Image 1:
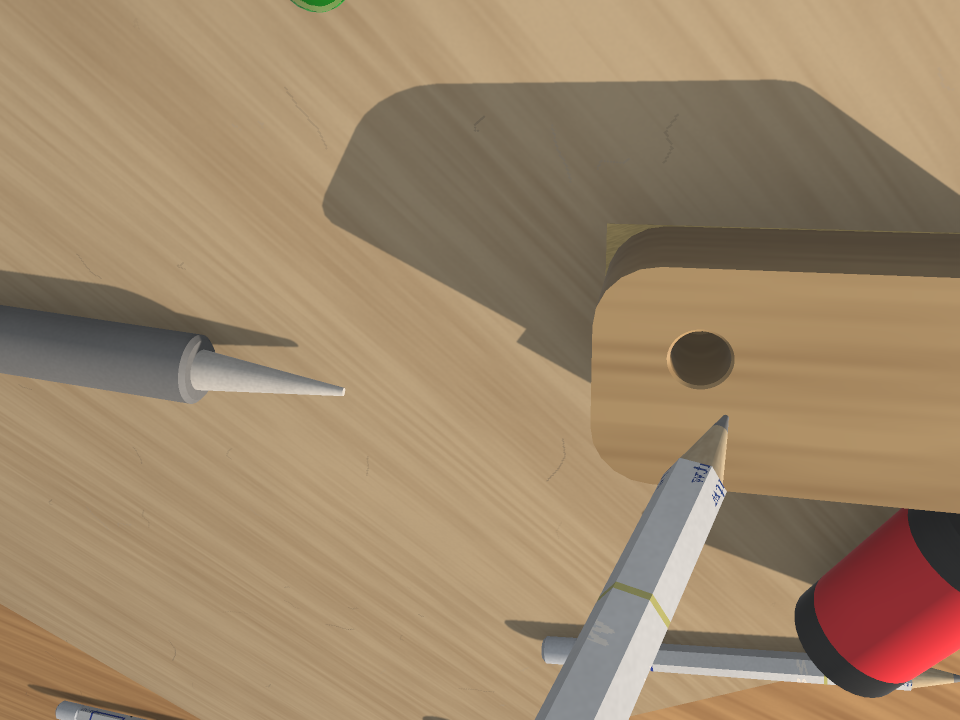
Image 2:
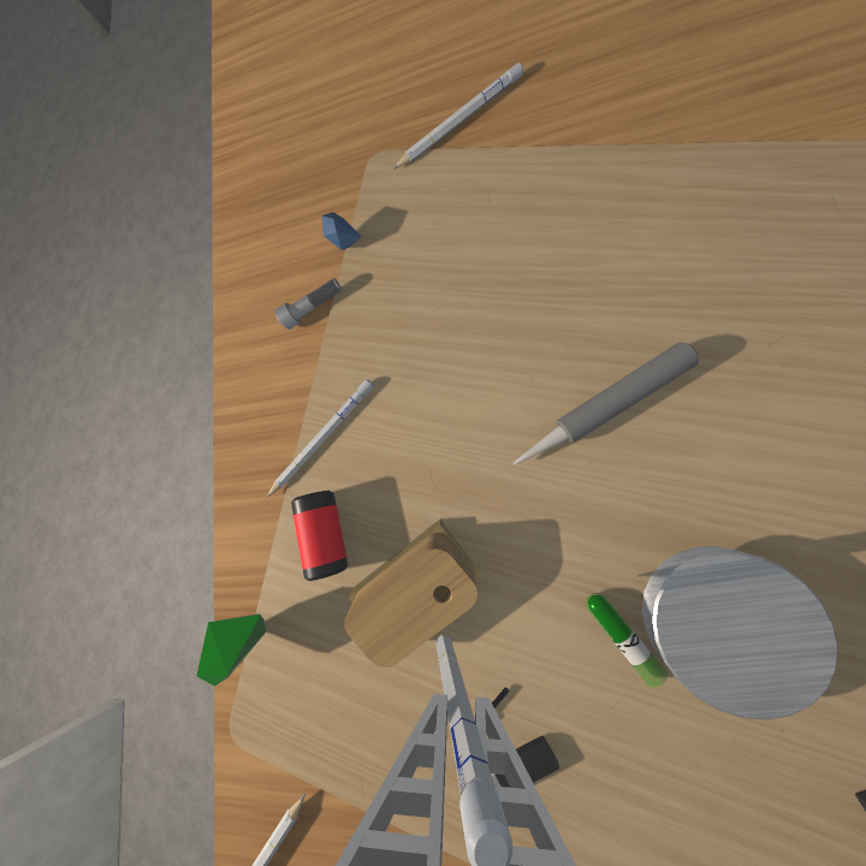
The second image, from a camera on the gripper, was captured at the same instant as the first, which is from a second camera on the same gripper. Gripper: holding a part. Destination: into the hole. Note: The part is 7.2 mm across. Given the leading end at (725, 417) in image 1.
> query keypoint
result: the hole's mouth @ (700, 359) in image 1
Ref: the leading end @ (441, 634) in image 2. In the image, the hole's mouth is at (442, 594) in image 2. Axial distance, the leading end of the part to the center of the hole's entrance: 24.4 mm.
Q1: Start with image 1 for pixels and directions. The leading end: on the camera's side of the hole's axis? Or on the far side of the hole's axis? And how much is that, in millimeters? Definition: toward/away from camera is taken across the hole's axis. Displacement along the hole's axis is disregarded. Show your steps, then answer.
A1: Image 1: leading end at (725, 417), hole at (700, 359)
Image 2: leading end at (441, 634), hole at (442, 594)
Let g be the gap along the axis, d the offset away from image 1's camera, and s the offset to the right in image 1
s ≈ 3.1 mm
In image 1 it looks 7.0 mm out along the axis: 0.41 g + 0.91 d - 0.03 s = 7.0
In image 2 it looks 16.0 mm out along the axis: 0.5 g - 0.58 d + 0.65 s = 16.0
Solving: g = 24.3 mm, d = -3.2 mm
Answer: Camera's side, 3.2 mm
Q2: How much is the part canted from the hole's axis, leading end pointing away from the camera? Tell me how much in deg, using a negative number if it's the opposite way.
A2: -9
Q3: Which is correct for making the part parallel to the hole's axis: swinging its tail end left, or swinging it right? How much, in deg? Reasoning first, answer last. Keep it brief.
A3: Leading end at (725, 417)
30 mm back along its center line: (639, 597)
If it were straight, that would be at (736, 573)
The difference has a component of 99.3 px left
At about 10.99 px/mm, that's 99.3 / 10.99 = 9.0 mm
Its tail end leans asin(9.0 / 30) = 17° that way, so its leading end points right
Answer: Right, 17°
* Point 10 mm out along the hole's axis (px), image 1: (700, 389)
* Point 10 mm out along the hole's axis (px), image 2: (442, 605)
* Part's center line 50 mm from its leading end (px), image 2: (453, 686)
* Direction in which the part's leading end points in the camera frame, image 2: [-0.05, 0.24, 0.97]
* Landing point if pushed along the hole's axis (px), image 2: (442, 602)
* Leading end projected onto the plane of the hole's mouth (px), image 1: (720, 339)
